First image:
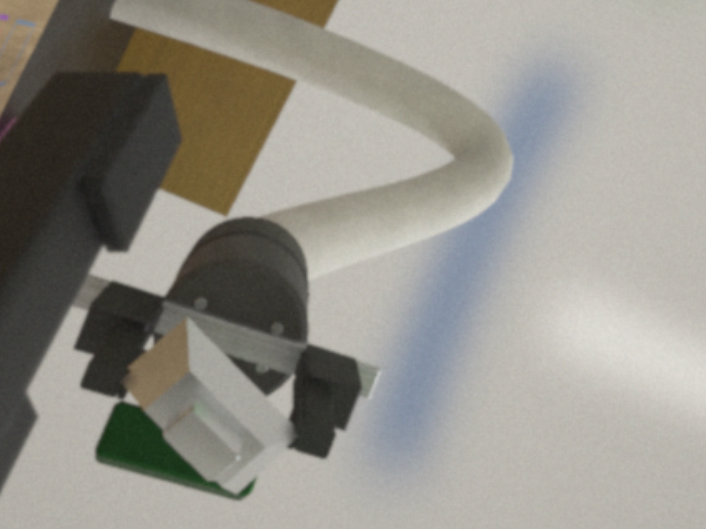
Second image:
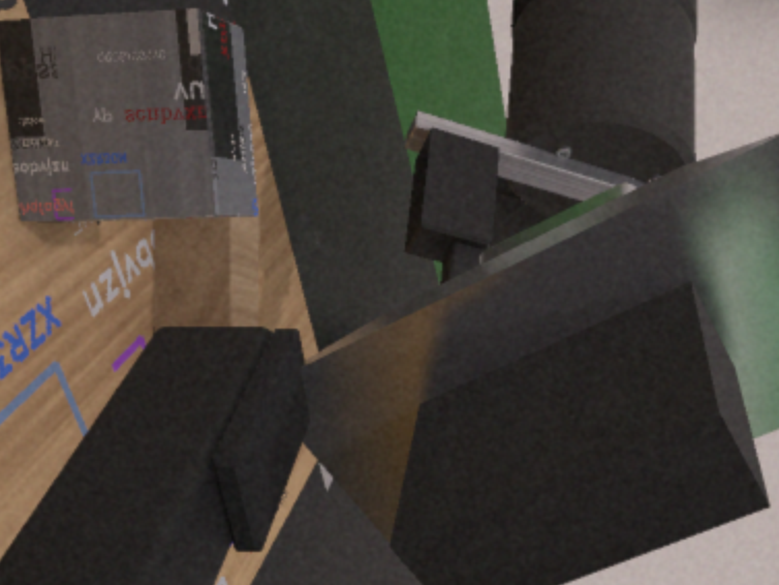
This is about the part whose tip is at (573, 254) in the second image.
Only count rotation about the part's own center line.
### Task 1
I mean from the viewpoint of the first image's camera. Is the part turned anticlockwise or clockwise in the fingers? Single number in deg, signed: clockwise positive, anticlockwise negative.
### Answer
+28

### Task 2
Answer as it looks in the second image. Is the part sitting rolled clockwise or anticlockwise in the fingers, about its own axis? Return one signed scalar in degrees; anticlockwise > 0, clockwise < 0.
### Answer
+28

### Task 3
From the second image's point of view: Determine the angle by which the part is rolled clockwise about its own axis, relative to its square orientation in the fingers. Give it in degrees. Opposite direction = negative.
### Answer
-28

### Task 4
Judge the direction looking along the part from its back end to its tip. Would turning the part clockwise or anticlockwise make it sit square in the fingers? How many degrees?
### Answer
Clockwise, 28°
